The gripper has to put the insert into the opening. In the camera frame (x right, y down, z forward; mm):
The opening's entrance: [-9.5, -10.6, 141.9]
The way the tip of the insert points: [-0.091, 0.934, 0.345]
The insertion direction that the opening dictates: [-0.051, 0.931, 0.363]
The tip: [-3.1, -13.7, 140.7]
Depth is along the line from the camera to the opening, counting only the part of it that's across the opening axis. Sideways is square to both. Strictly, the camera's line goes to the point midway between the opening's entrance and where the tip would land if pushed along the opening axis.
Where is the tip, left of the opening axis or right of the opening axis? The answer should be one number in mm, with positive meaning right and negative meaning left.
6.2
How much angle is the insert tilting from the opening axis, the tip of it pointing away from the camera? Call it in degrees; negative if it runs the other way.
-1
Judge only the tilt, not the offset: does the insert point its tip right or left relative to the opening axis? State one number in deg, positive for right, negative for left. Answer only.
-2
